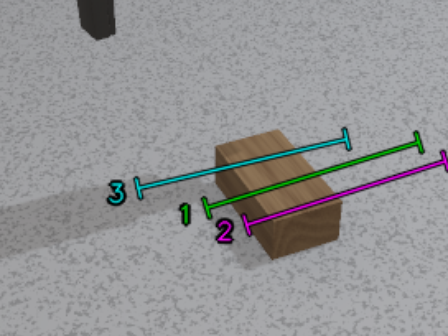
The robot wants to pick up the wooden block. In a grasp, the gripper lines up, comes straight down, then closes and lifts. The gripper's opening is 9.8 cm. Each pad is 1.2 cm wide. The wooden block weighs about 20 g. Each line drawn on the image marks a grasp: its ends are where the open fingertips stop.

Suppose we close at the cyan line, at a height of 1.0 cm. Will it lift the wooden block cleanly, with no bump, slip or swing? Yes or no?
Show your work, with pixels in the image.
Open fingertips: [138, 188] and [346, 139]
Way in: clear.
The fingers overlap it by 1.1 cm from their tips.
Width at the pads: 3.0 cm
Once gripped, the pads press on it head-on.
Weight: about 20 g
Center of mass: [275, 191], 2.5 cm horizontally from the middle of where it's gripped
The pads can hold that.
Answer: Yes
